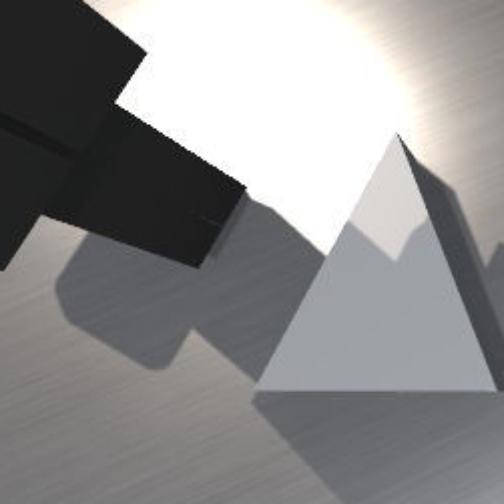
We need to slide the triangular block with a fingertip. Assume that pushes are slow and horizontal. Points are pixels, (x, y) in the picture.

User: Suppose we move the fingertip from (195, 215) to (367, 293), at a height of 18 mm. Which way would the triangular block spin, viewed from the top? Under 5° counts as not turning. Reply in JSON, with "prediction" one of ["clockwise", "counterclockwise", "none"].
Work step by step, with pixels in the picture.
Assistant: In the picture, it goes mostly right.
The center of mass is at (395, 304). Projected to the push's height, it's at (387, 300).
The push's line passes through the center of mass.
Pushing right, through the center of mass, slides it with almost no turn.
Answer: {"prediction": "none"}
